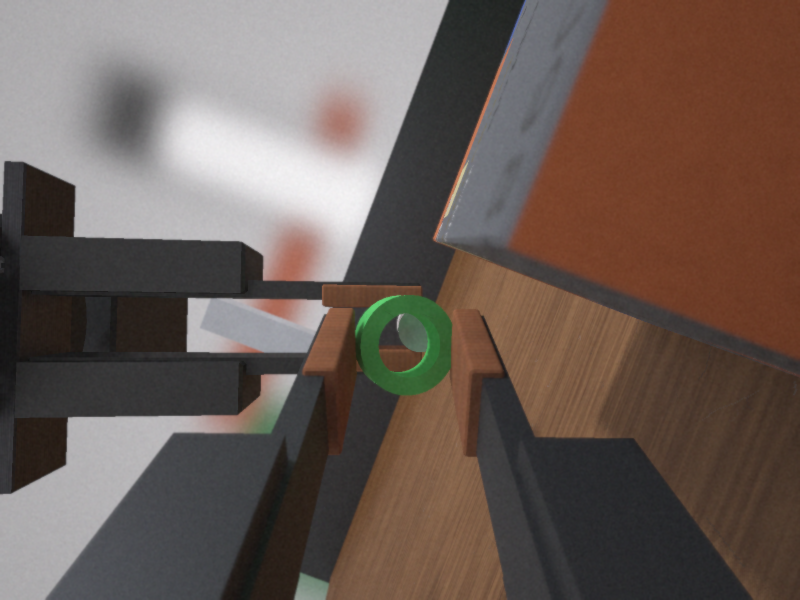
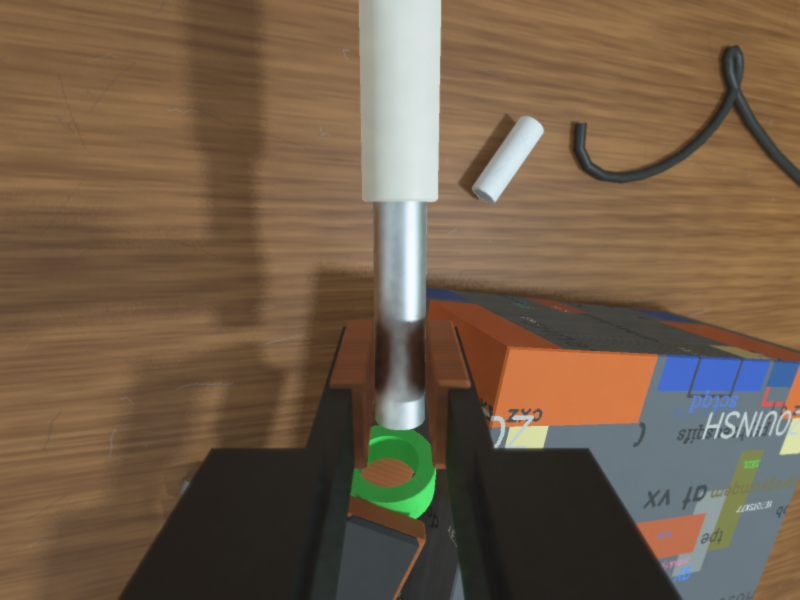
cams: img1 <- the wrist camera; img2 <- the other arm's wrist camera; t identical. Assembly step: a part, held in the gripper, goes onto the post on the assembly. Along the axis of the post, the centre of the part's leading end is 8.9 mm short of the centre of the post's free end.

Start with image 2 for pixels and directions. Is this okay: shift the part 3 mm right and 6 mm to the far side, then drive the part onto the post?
No. Swing the part's rear end 18° to the near side, pivoting on its leading end. Then make that move, and slide it straight on.
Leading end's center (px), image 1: (399, 342)
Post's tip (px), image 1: (420, 329)
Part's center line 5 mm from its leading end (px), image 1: (405, 343)
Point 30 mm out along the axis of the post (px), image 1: (422, 334)
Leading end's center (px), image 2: (387, 459)
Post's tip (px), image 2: (400, 417)
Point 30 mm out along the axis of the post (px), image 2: (400, 515)
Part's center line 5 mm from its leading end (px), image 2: (387, 472)
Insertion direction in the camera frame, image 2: [0.00, -0.98, -0.21]
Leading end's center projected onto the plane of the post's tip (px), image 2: (387, 428)
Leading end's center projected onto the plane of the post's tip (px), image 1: (400, 340)
